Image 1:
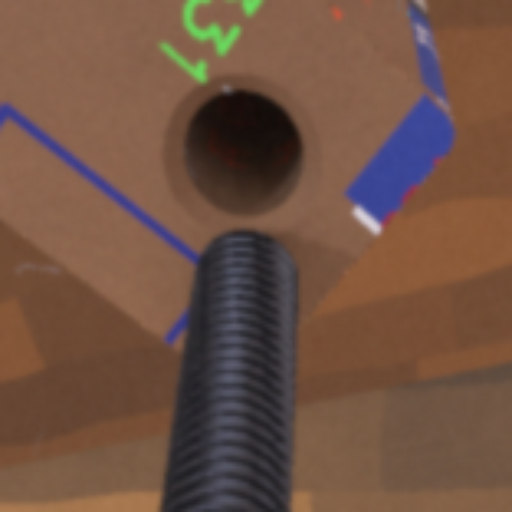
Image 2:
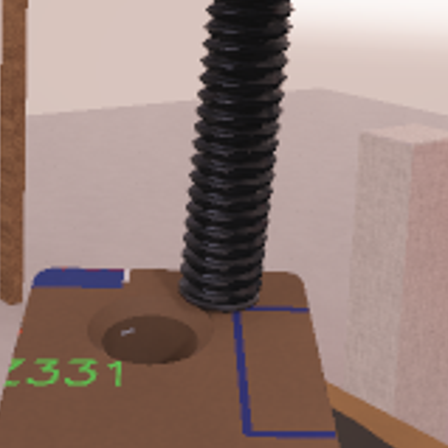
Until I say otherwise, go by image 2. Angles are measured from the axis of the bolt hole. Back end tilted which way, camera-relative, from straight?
Away from the camera.
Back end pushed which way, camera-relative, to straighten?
Toward the camera.
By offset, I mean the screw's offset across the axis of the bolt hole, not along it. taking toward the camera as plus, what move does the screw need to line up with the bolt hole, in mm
+6.6 mm
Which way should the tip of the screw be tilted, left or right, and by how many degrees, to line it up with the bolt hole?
Right, 3.7 degrees
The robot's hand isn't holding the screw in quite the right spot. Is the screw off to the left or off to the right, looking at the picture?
It's off to the right.
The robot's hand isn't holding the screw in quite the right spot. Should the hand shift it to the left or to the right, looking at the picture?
It should shift it to the left.
